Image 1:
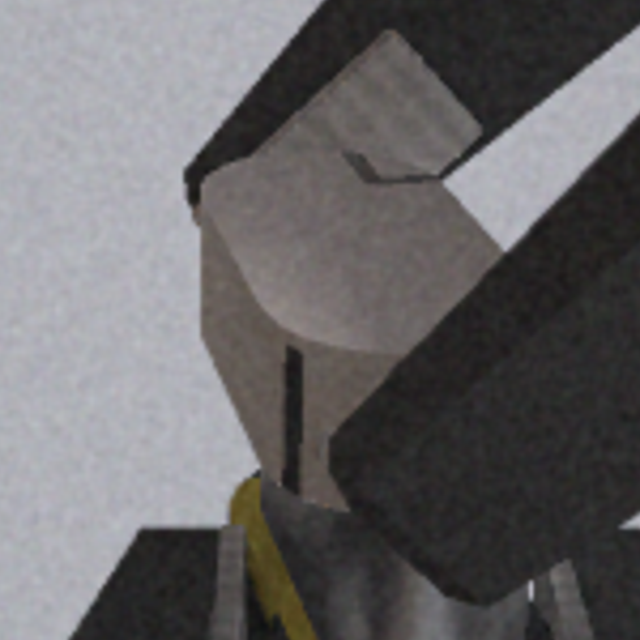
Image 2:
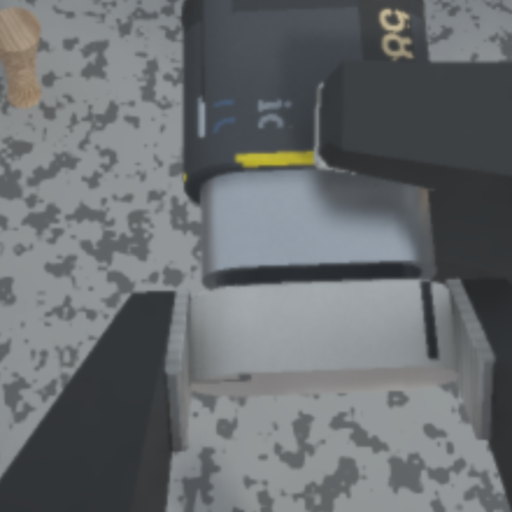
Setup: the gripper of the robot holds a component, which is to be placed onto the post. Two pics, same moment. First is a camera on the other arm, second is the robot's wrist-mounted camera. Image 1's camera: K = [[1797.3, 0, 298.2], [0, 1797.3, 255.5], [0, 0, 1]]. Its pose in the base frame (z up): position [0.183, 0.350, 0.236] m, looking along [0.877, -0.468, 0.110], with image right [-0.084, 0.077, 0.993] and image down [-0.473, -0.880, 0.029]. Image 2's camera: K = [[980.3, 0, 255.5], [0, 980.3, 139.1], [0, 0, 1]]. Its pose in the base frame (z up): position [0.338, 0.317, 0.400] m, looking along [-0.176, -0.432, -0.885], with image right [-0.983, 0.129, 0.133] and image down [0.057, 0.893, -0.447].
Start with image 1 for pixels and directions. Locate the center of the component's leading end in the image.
(353, 386)
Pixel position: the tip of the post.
(390, 409)
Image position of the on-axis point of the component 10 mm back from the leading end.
(357, 271)
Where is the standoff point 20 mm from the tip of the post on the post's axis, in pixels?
(401, 175)
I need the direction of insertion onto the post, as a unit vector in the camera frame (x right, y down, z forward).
[-0.02, 0.92, 0.39]
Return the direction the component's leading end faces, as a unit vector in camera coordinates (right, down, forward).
[-0.02, 0.92, 0.39]
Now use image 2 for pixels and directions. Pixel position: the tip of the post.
(318, 278)
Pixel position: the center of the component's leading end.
(318, 299)
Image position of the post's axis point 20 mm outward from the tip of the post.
(326, 413)
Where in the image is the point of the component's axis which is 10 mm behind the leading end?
(322, 364)
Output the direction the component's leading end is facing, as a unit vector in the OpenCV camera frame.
[-0.03, -0.91, 0.40]
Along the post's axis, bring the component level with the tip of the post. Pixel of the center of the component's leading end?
(317, 284)
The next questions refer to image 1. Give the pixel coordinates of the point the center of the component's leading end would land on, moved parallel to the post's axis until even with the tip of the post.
(352, 413)
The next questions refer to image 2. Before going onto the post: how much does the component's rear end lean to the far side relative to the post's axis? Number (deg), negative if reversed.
0
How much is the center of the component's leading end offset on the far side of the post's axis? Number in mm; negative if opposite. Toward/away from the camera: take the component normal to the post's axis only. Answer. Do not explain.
3.2
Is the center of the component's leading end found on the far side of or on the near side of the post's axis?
Far side
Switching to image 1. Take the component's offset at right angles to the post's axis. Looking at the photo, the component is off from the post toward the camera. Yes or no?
Yes
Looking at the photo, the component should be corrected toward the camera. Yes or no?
No
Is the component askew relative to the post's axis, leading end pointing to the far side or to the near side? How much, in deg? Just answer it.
0°
